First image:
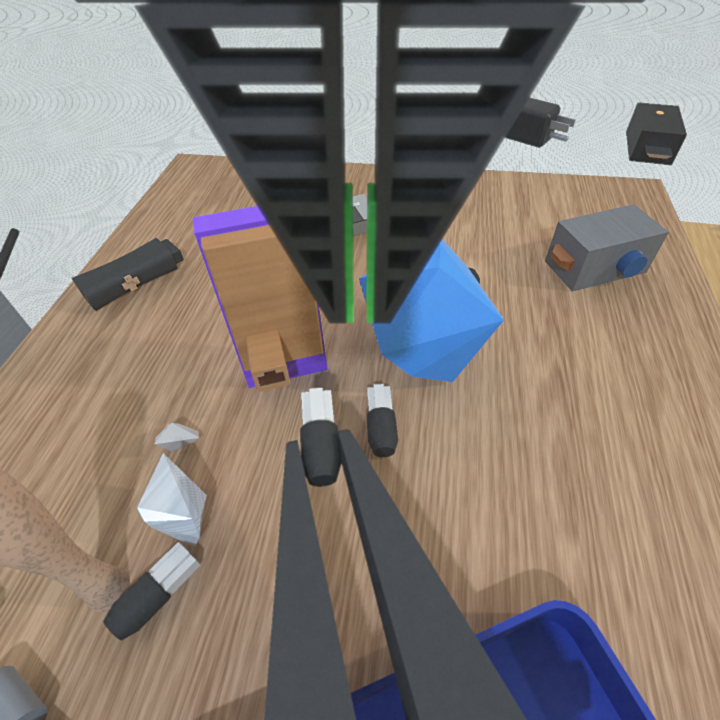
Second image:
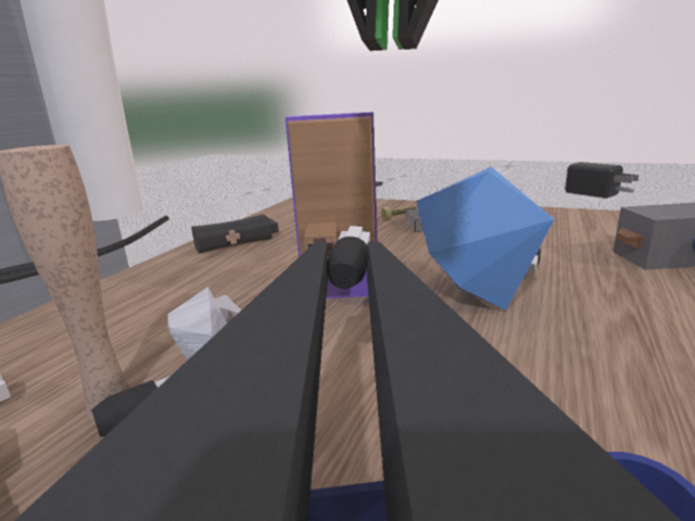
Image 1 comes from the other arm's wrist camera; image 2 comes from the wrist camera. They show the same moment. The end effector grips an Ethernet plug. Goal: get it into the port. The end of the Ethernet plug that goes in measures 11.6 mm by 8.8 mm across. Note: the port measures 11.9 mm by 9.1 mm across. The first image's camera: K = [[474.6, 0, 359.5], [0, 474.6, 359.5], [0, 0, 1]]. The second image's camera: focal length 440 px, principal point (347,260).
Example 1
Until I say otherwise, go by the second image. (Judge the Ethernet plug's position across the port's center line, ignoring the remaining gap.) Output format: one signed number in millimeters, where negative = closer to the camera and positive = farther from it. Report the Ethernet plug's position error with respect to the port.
-14.0

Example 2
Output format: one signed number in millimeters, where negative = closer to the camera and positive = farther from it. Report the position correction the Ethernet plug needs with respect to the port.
14.0

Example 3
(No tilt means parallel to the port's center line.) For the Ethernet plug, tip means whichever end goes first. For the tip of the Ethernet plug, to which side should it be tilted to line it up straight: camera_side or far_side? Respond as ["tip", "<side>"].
["tip", "far_side"]

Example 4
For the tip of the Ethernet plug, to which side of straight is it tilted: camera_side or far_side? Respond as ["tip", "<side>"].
["tip", "camera_side"]

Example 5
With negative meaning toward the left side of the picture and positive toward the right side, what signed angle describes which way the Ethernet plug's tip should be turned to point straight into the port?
-9°

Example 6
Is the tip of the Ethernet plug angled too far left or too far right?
Too far right

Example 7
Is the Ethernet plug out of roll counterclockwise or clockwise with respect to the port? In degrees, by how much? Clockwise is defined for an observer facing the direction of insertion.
Clockwise, 3°

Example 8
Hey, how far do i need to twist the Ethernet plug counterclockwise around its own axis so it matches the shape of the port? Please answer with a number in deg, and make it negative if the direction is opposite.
+3
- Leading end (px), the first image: (316,395)
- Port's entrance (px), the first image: (271,379)
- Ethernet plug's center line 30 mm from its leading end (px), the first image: (321,464)
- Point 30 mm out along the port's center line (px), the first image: (282,434)
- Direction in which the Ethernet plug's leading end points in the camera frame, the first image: [-0.12, -0.79, 0.60]
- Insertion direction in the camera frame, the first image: [-0.27, -0.73, 0.62]
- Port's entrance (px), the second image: (320,250)
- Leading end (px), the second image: (356,238)
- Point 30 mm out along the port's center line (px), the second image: (317,274)
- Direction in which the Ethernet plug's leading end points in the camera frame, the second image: [0.14, -0.40, 0.91]
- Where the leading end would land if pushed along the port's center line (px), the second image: (354,222)
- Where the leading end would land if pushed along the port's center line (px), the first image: (304,352)
